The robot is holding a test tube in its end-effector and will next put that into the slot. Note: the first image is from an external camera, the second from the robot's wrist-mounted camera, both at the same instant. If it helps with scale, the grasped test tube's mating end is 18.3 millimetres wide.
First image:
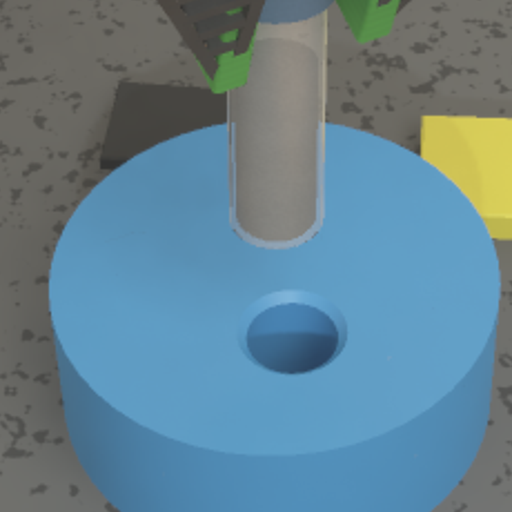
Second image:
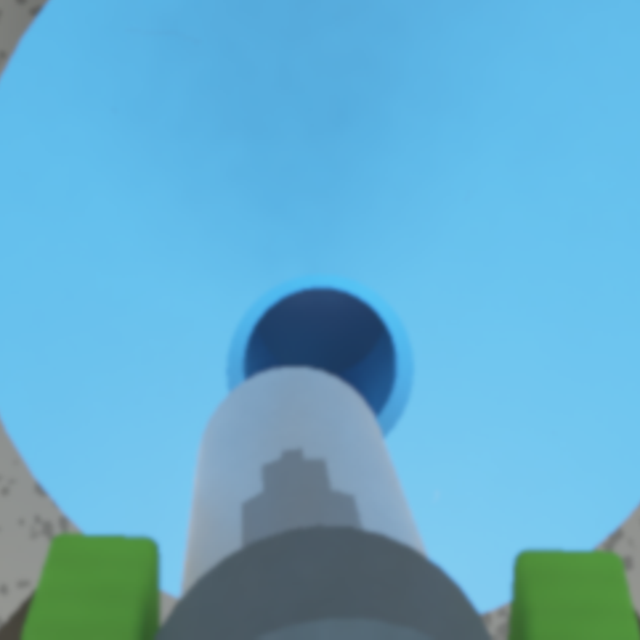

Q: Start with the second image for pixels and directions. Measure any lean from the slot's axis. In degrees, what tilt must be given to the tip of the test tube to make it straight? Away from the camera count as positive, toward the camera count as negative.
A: -4.4°

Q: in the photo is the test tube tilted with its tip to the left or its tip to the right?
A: left

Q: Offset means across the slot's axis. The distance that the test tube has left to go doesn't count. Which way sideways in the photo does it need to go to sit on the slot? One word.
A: right

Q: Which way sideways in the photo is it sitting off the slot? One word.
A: left
